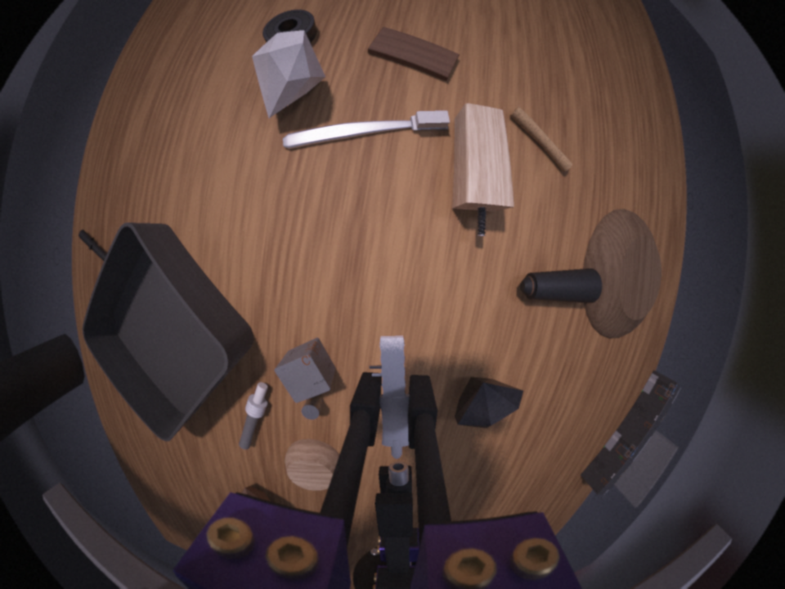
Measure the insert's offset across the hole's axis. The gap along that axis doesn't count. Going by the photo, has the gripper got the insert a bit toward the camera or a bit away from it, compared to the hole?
A bit toward the camera, 1.6 mm.
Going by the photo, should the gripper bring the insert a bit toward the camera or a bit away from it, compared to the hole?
A bit away from the camera, 1.6 mm.
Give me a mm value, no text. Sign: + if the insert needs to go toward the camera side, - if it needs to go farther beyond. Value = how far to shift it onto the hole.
-1.6
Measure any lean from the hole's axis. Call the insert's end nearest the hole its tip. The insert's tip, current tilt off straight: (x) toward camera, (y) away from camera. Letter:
y
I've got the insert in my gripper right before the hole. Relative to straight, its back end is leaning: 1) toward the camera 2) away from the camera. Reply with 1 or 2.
1
